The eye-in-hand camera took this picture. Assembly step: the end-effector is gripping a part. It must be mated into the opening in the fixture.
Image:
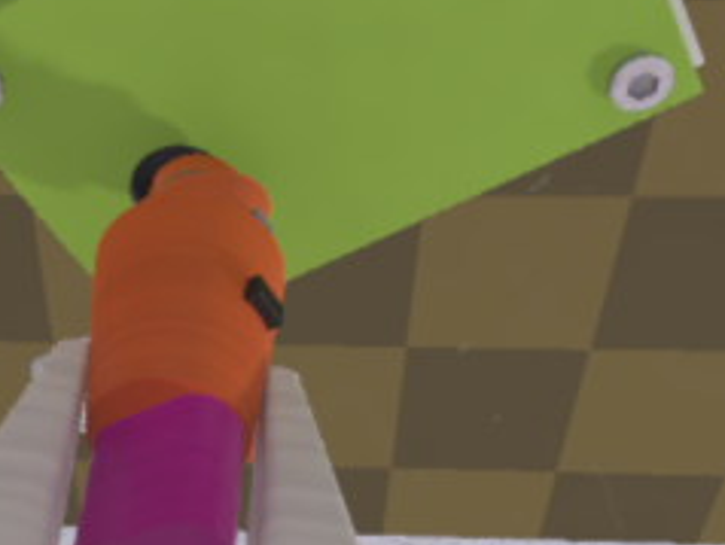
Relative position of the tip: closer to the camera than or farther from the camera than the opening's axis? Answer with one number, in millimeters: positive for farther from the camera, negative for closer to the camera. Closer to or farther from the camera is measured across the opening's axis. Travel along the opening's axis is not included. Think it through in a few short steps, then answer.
Tip at (199, 194), opening at (181, 190)
Gap along the axis ≈ 4.3 mm
Pushed straight in, it lands at (201, 175)
Its miss has a component of 17.7 px closer to the camera
Scale that way ≈ 6.96 px/mm
Offset = 17.7 / 6.96 = 2.5 mm
Final answer: -2.5

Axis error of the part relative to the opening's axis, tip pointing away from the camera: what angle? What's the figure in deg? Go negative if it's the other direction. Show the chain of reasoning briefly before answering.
Tip at (199, 194)
50 mm back along its center line: (155, 530)
If it were straight, that would be at (164, 529)
The difference has a component of 1.9 px farther from the camera
At about 7.73 px/mm, that's 1.9 / 7.73 = 0.2 mm
Its rear end leans asin(0.2 / 50) = 0° that way
Final answer: 0
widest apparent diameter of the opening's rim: 96 px
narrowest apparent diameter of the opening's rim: 81 px
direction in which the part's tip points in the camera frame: [0.09, -0.65, 0.76]
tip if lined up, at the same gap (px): (178, 210)
